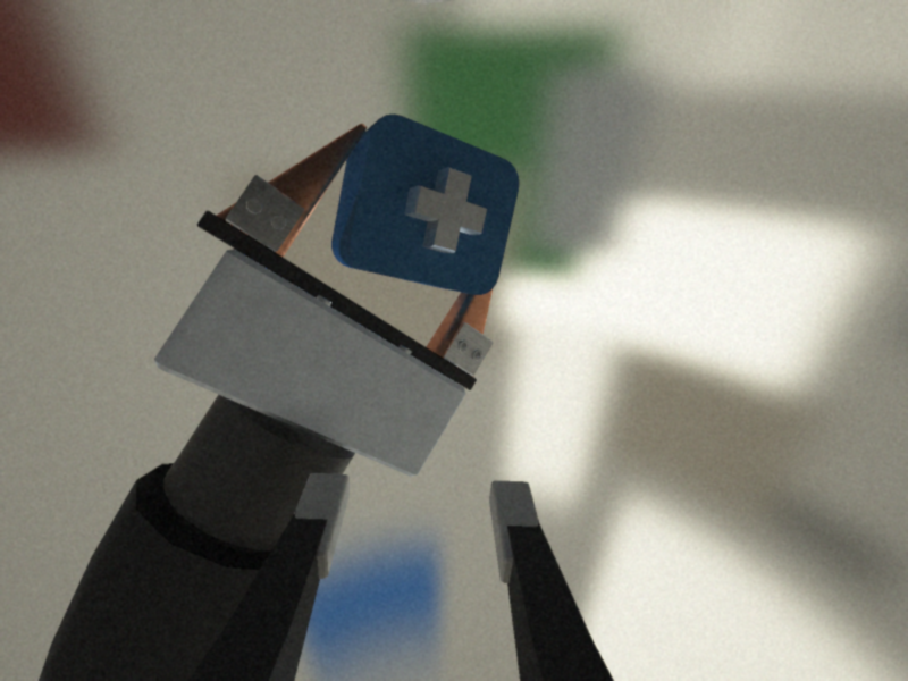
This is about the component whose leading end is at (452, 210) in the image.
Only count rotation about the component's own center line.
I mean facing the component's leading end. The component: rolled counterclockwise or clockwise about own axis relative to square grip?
Counterclockwise
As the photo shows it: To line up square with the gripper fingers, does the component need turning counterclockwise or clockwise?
Clockwise
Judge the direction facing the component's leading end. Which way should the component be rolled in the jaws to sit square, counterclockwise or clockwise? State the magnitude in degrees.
Clockwise, 21 degrees
